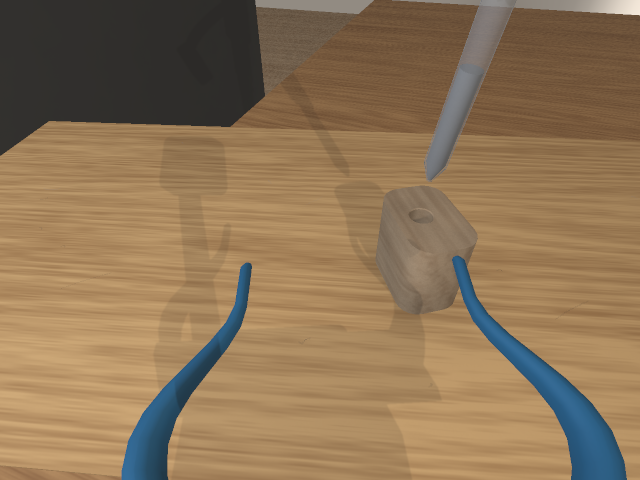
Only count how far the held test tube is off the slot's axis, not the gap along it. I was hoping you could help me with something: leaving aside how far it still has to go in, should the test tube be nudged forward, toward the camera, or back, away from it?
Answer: forward
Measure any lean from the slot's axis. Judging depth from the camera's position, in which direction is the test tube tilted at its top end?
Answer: Toward the camera's position
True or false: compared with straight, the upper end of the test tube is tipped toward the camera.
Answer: True
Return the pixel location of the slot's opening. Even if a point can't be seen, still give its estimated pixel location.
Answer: (421, 215)
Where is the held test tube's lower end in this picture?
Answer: (429, 180)
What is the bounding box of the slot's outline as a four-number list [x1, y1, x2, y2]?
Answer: [409, 208, 433, 223]
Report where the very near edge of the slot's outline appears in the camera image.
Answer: (419, 222)
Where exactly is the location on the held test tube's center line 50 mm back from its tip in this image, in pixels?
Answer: (466, 82)
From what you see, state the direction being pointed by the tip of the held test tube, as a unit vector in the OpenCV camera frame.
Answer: [-0.08, 0.65, 0.75]
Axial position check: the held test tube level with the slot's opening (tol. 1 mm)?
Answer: no
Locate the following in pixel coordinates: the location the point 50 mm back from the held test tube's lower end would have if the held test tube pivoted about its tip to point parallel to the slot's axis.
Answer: (453, 76)
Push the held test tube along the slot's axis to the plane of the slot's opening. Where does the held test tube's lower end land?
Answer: (422, 207)
